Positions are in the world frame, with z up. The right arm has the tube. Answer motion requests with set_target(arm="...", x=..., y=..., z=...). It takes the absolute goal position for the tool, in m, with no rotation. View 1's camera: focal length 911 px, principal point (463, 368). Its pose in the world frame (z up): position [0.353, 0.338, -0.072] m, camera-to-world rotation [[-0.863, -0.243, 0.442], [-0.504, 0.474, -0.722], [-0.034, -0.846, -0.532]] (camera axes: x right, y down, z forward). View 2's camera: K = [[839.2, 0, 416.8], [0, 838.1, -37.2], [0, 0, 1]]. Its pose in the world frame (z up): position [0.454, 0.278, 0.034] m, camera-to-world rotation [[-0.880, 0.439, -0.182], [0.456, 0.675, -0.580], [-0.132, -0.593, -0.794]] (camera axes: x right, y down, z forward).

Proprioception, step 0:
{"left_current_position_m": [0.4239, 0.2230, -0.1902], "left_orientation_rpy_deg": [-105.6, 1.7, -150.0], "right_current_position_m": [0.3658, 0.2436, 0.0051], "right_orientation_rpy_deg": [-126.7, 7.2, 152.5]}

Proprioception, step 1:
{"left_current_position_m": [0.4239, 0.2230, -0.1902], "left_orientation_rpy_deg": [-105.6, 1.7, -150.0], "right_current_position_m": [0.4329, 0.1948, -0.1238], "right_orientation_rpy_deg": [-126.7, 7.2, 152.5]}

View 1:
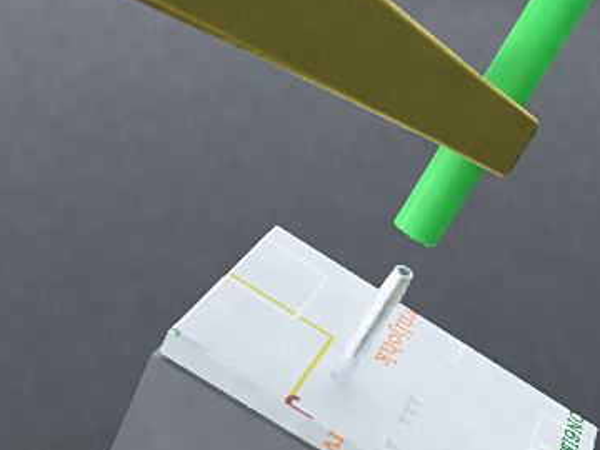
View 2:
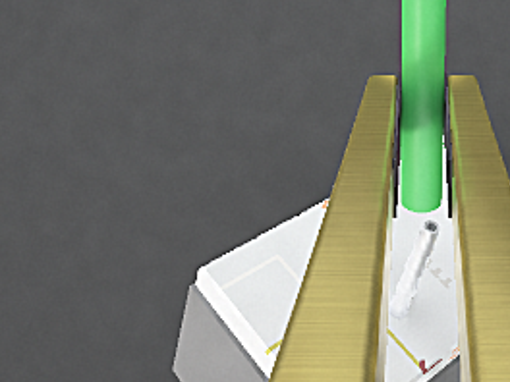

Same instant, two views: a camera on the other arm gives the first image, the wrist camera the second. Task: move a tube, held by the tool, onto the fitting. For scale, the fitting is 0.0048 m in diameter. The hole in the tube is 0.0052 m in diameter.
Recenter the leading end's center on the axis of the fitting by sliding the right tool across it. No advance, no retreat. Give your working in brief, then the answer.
Now at [0.4329, 0.1948, -0.1238]
Move by [-0.0027, 0.0028, -0.0011]
x: 0.4329 - 0.0027 = 0.4302
y: 0.1948 + 0.0028 = 0.1976
z: -0.1238 - 0.0011 = -0.1249
So: set_target(arm="right", x=0.4302, y=0.1976, z=-0.1249)
